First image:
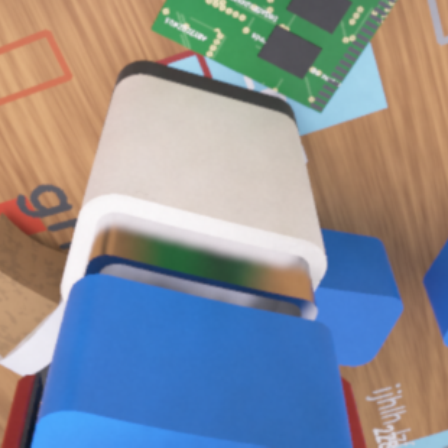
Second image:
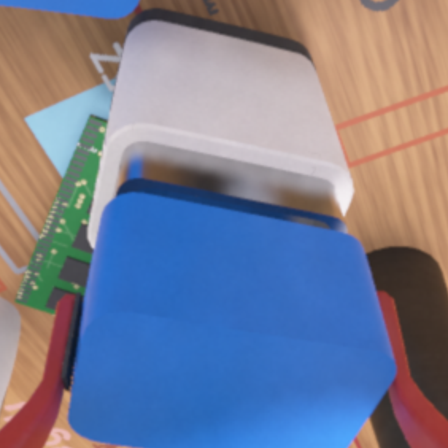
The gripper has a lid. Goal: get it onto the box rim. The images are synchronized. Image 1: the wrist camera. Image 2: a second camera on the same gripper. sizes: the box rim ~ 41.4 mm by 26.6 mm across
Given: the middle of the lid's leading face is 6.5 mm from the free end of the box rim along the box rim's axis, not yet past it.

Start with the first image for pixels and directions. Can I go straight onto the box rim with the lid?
Yes. It's lined up and straight, so push it straight on.
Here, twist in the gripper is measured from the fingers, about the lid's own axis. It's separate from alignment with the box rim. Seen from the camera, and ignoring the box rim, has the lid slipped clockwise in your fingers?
Yes
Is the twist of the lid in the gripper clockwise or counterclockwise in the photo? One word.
clockwise
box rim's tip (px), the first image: (188, 329)
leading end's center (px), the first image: (188, 356)
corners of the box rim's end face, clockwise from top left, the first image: (91, 249), (324, 302), (269, 390), (63, 347)
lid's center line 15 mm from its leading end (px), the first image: (185, 426)
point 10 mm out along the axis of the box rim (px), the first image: (187, 371)
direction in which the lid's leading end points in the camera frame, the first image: [0.03, -0.44, 0.90]
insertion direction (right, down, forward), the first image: [0.03, -0.44, 0.90]
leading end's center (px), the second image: (221, 280)
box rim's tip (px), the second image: (220, 255)
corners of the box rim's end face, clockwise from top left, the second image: (120, 173), (353, 220), (303, 324), (95, 288)
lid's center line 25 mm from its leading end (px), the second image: (227, 394)
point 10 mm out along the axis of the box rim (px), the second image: (222, 294)
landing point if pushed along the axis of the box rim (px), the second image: (220, 255)
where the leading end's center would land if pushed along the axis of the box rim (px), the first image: (189, 329)
